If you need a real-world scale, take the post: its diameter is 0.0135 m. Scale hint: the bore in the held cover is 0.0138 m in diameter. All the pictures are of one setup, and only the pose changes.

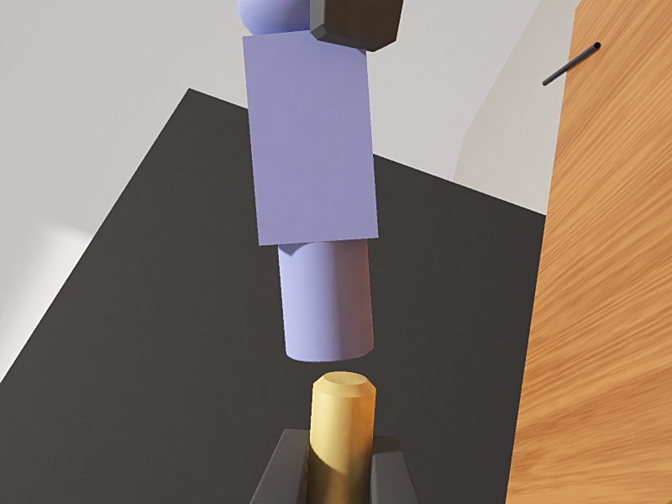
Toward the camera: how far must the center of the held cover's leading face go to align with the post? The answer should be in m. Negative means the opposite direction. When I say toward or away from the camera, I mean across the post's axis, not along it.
-0.001

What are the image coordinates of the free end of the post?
(345, 377)

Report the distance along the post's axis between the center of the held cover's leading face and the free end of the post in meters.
0.006 m

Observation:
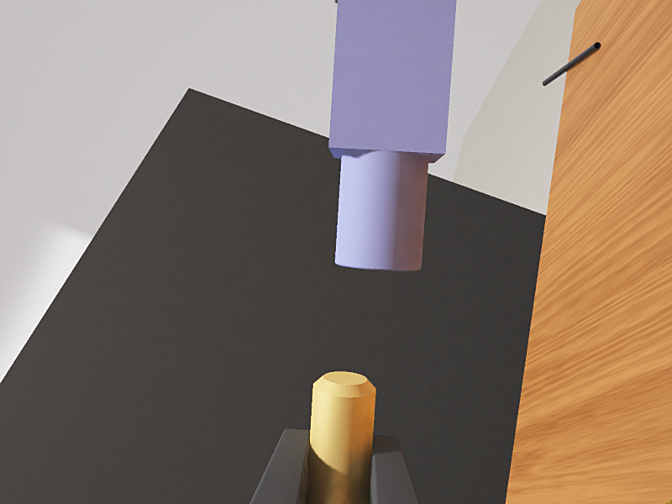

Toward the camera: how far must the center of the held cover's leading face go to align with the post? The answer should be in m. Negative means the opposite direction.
0.003

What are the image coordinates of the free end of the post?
(345, 377)

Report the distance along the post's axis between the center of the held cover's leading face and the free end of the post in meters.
0.024 m

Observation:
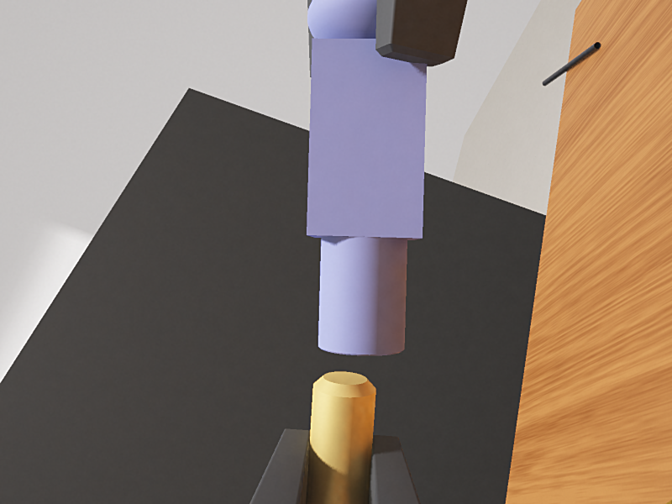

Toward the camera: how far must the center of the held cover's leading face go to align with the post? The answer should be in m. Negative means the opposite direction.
0.001

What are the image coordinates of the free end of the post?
(345, 377)

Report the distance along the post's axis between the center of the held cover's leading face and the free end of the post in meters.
0.006 m

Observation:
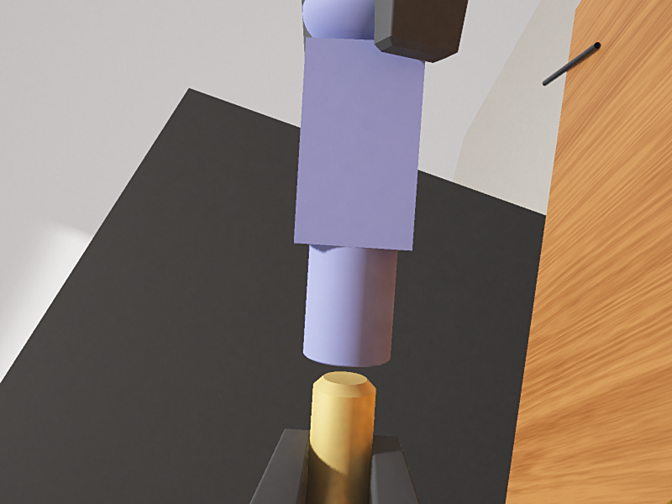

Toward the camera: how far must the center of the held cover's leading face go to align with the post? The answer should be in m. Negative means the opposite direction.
0.000

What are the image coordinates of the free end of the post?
(345, 377)

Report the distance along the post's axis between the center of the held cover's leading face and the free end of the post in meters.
0.005 m

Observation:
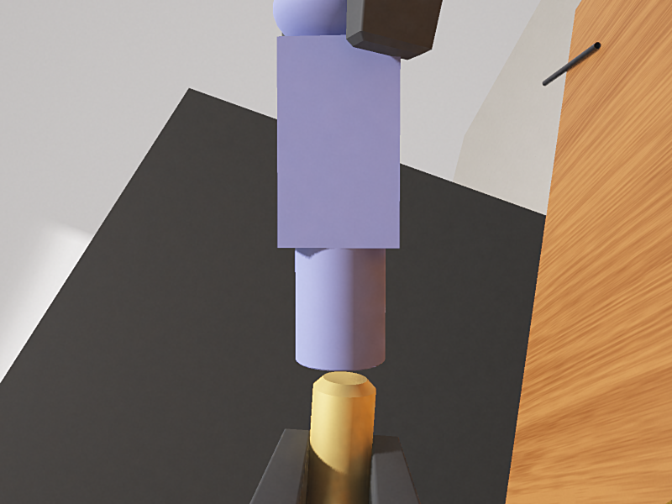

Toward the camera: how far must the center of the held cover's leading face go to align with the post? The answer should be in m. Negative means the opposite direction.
-0.003

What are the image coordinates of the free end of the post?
(345, 377)

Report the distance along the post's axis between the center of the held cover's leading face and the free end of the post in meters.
0.005 m

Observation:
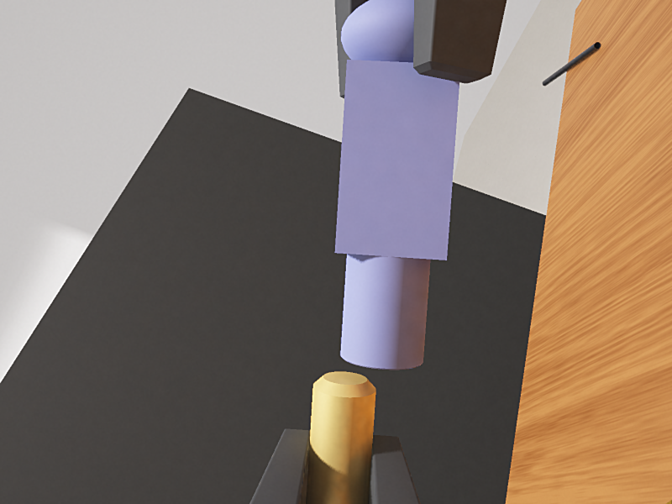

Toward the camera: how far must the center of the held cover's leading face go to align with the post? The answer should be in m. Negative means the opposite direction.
0.007

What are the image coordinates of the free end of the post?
(345, 377)

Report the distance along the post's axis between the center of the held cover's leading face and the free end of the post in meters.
0.003 m

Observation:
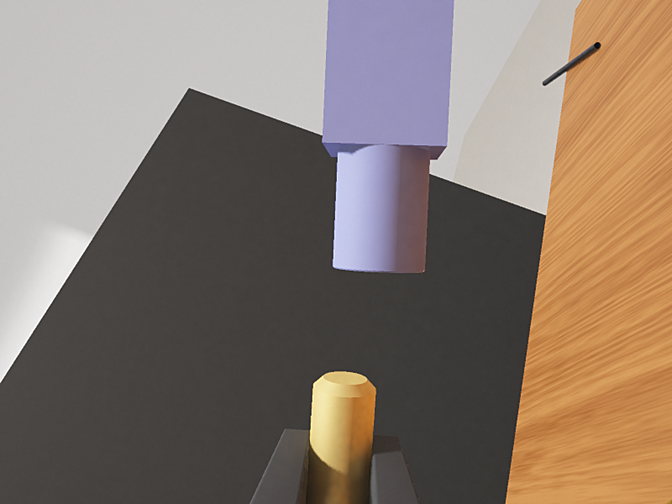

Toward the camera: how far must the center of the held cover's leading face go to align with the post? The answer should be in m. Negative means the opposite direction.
-0.005

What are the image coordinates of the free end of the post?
(345, 377)

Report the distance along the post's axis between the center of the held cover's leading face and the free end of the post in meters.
0.024 m

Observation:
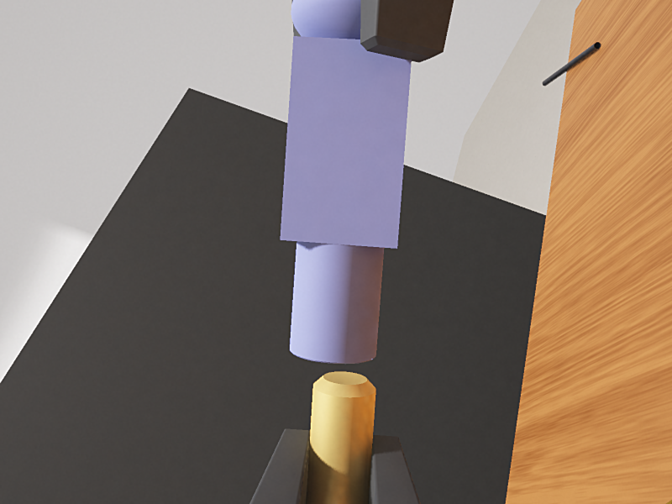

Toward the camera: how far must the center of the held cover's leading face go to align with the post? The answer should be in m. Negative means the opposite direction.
0.001

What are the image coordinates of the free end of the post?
(345, 377)

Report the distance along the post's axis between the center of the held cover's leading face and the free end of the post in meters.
0.005 m
